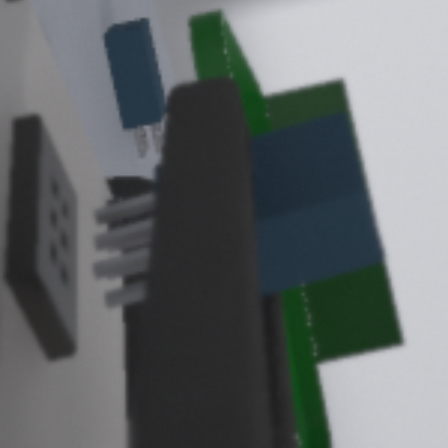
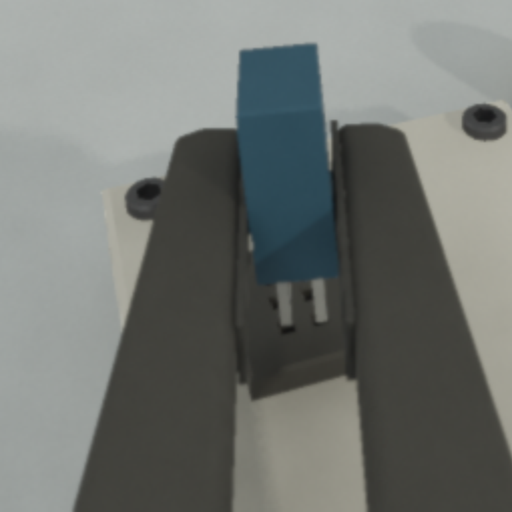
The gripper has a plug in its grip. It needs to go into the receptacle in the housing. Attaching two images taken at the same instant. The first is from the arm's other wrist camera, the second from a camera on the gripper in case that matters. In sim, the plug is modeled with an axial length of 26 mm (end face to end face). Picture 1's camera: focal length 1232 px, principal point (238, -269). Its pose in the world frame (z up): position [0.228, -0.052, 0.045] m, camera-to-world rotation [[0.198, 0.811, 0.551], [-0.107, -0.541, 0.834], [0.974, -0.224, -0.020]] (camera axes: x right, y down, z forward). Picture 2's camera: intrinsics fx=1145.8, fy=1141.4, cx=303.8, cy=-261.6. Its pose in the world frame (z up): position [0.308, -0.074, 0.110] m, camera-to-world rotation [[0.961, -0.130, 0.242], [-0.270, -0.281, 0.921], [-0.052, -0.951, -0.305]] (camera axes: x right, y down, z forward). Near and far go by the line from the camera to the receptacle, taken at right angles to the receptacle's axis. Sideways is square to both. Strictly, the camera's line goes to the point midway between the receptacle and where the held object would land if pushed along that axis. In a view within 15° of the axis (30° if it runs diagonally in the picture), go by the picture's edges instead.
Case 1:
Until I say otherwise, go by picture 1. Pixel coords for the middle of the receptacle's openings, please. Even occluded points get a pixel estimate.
(59, 230)

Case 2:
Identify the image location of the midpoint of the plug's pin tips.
(100, 258)

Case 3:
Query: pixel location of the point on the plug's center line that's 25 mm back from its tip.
(359, 184)

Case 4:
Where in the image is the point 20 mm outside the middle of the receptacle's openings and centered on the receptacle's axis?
(263, 184)

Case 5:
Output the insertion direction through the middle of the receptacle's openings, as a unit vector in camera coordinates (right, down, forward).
[-0.97, 0.22, 0.02]

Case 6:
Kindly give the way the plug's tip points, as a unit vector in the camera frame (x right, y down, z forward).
[-0.96, 0.27, 0.00]

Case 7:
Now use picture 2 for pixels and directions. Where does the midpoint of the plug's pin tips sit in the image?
(303, 293)

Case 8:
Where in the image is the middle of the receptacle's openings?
(294, 297)

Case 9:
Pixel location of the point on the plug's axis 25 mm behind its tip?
(278, 81)

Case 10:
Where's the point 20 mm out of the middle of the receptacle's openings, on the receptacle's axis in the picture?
(283, 140)

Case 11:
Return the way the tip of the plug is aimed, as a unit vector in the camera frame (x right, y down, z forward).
[0.10, 0.96, 0.27]

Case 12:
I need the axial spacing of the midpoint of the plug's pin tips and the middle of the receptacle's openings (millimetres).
4.0 mm

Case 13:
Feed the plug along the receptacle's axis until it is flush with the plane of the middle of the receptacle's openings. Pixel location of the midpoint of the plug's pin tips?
(305, 324)

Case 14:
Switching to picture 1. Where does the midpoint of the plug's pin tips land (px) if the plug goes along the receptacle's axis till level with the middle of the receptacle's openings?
(59, 267)

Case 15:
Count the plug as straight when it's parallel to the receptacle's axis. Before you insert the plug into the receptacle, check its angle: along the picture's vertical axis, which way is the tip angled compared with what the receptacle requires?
Down

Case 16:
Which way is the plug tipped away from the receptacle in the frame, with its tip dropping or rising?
dropping

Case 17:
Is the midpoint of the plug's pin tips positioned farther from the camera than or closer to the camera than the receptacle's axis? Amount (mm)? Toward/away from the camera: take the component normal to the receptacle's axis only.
Closer, 2.2 mm

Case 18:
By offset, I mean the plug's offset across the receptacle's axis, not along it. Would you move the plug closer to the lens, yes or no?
No

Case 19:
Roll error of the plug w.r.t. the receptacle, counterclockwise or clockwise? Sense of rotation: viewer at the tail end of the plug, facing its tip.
Clockwise
